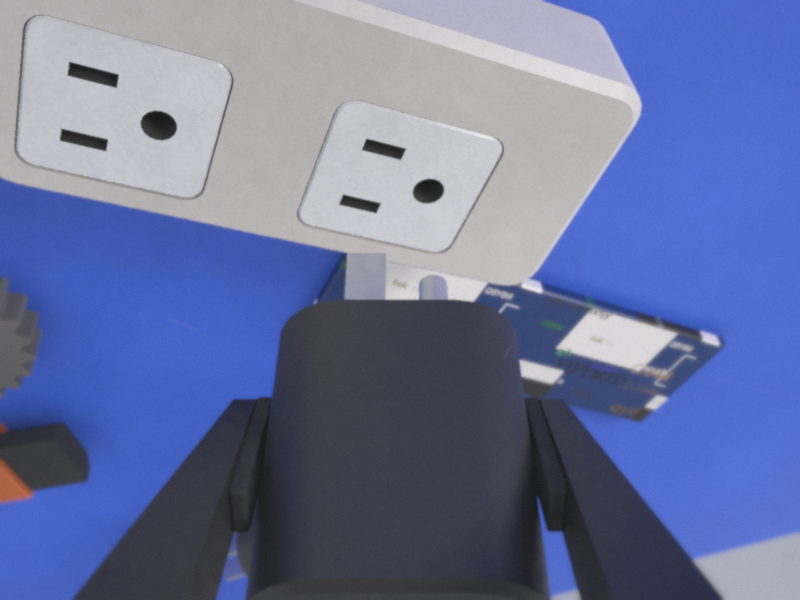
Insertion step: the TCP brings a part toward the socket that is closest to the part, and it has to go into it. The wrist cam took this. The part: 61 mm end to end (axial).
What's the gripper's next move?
Swing the part's tail end 5 degrees to the right, pivoting on its tip. Roll it 21 degrees clockwise, as seen from its tail end. Shift the part 0.25 cm to the right and 0.56 cm nearer to the camera. Then slide it straight in.
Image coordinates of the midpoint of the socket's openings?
(398, 183)
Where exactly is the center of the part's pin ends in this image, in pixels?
(398, 282)
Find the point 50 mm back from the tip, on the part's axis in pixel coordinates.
(398, 554)
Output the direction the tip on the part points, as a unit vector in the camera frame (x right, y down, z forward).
[0.00, -0.71, 0.70]
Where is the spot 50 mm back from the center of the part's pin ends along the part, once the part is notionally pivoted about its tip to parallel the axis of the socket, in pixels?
(434, 556)
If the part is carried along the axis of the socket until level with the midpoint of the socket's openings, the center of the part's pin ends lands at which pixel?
(388, 209)
